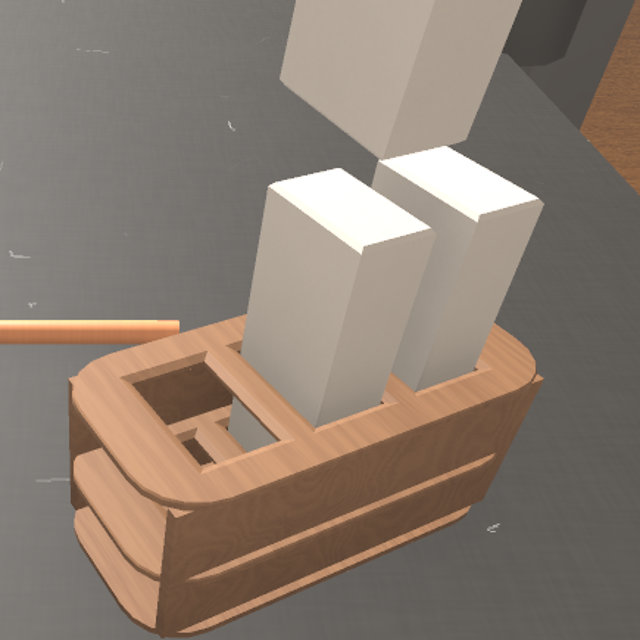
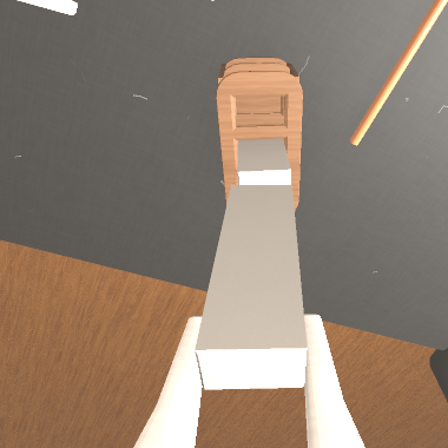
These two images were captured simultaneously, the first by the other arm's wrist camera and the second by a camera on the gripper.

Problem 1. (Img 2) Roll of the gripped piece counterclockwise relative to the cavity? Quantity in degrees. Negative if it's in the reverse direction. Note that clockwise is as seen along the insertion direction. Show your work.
Across its tip, its midline runs from [234, 199] to [289, 199]
Matched to the cavity, that would run from [234, 199] to [289, 199]
So it's rolled about 0°
Final answer: 0

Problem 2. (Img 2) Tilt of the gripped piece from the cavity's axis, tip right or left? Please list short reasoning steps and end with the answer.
Tip at [262, 199]
50 mm back along its center line: [257, 282]
If it were straight, that would be at [270, 282]
The difference has a component of 12.6 px left
At about 2.94 px/mm, that's 12.6 / 2.94 = 4.3 mm
Its tail end leans asin(4.3 / 50) = 5° that way, so its tip points right
Final answer: right

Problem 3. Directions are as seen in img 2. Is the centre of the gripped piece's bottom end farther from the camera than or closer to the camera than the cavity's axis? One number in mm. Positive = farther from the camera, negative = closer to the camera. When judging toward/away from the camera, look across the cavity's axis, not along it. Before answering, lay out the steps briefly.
Img 2: tip at [262, 199], cavity at [259, 112]
Img 1: tip at [368, 113], cavity at [204, 407]
Let g be the gap along the axis, d the offset away from img 2's camera, and s the offset to the right in img 2
s ≈ -4.0 mm
In img 2 it looks 40.7 mm out along the axis: 0.33 g + 0.94 d + 0.03 s = 40.7
In img 1 it looks 51.2 mm out along the axis: 0.78 g + 0.41 d + 0.47 s = 51.2
Solving: g = 55.5 mm, d = 24.0 mm
Final answer: 24.0
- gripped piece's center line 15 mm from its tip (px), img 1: [398, 14]
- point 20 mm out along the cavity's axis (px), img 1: [215, 325]
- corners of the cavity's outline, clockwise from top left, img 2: [233, 97], [284, 96], [284, 126], [235, 127]
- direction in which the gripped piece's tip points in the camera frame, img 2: [-0.02, -0.48, 0.88]
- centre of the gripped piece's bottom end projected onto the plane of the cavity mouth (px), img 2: [257, 148]
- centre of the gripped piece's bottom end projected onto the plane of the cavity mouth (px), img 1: [303, 382]

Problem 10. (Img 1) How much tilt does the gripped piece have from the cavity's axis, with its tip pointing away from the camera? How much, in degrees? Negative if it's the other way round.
4

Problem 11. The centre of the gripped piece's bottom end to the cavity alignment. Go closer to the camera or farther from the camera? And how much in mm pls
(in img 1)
closer, 14.0 mm

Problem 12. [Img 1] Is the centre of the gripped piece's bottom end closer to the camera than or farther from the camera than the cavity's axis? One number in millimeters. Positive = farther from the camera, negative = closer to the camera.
14.0
